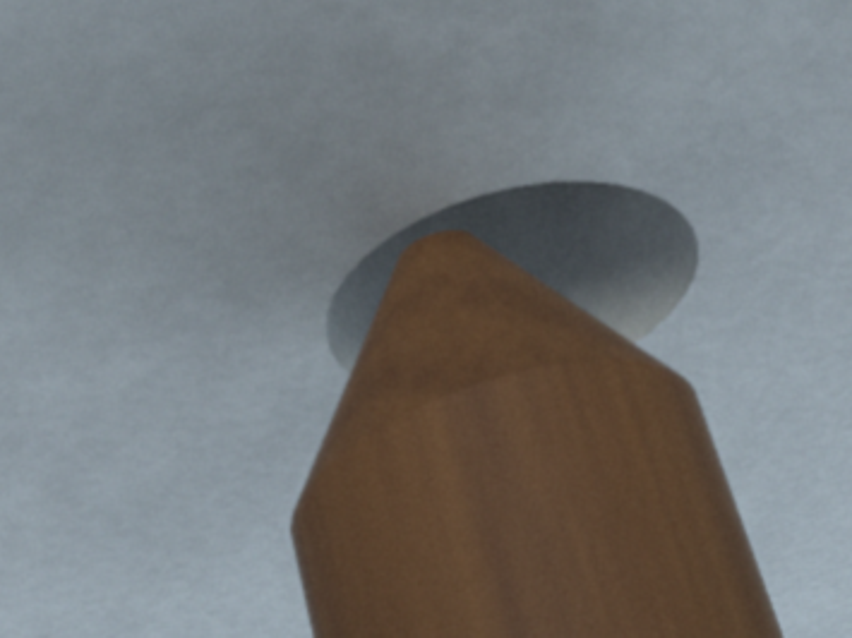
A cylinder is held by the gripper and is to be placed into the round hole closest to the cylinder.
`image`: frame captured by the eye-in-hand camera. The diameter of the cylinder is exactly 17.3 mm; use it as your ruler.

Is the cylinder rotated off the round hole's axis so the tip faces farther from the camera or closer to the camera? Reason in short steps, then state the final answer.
If it were straight, the cylinder would be seen about 58° from end-on
It's seen about 62° from end-on
Its rear end leans 62 - 58 = 4° farther from the camera, so its tip points closer to the camera
Answer: Closer
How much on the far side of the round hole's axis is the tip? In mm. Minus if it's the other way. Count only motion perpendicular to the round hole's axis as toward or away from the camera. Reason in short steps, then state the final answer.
Tip at x=437, y=252, round hole at x=515, y=295
Gap along the axis ≈ 0.3 mm
Pushed straight in, it lands at x=435, y=246
Its miss has a component of 67.7 px closer to the camera
Scale that way ≈ 11.88 px/mm
Offset = 67.7 / 11.88 = 5.7 mm
Answer: -5.7
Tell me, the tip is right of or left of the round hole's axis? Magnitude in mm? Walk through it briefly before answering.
Tip at x=437, y=252, round hole at x=515, y=295
Gap along the axis ≈ 0.3 mm
Pushed straight in, it lands at x=435, y=246
Its miss has a component of 67.4 px left
Scale that way ≈ 22.33 px/mm
Offset = 67.4 / 22.33 = 3.0 mm
Answer: 3.0 mm left
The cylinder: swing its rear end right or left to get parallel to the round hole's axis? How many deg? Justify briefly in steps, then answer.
Tip at x=437, y=252
10 mm back along its center line: x=497, y=463
If it were straight, that would be at x=480, y=460
The difference has a component of 16.2 px right
At about 24.73 px/mm, that's 16.2 / 24.73 = 0.7 mm
Its rear end leans asin(0.7 / 10) = 4° that way, so its tip points left
Answer: 4° left
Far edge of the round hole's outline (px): x=534, y=388
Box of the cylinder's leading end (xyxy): [397, 230, 476, 275]
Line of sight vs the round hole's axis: 59°
